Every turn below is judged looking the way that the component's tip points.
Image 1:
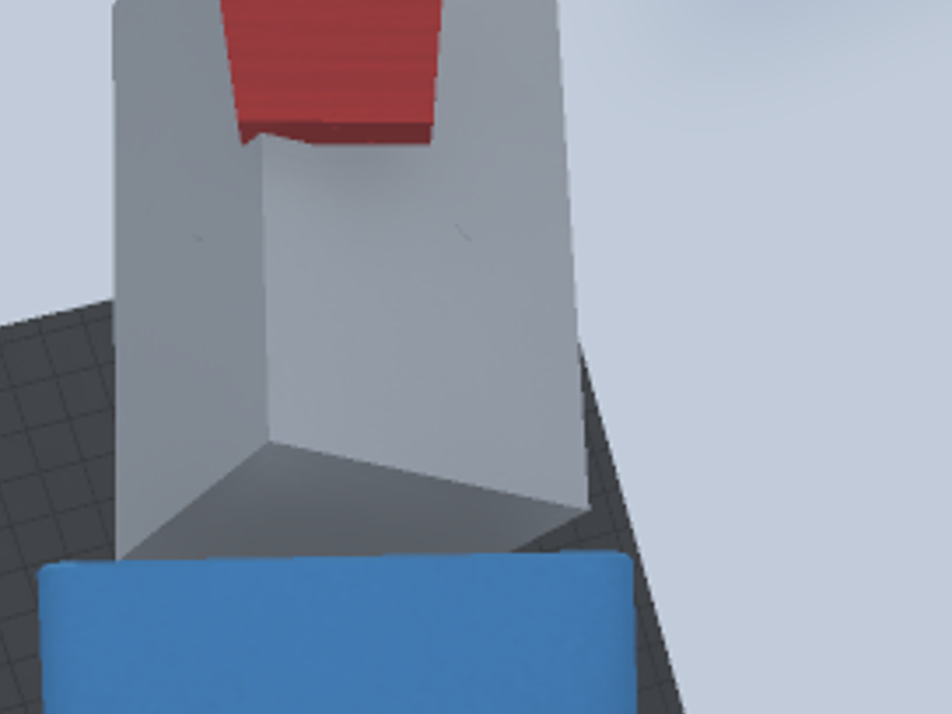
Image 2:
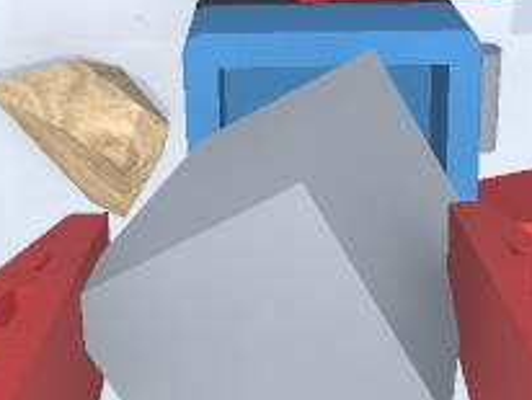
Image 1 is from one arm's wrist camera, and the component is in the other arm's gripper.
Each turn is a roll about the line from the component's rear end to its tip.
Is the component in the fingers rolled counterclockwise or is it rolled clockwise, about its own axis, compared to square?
Counterclockwise
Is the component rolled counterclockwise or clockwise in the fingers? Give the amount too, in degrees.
29.9 deg counterclockwise
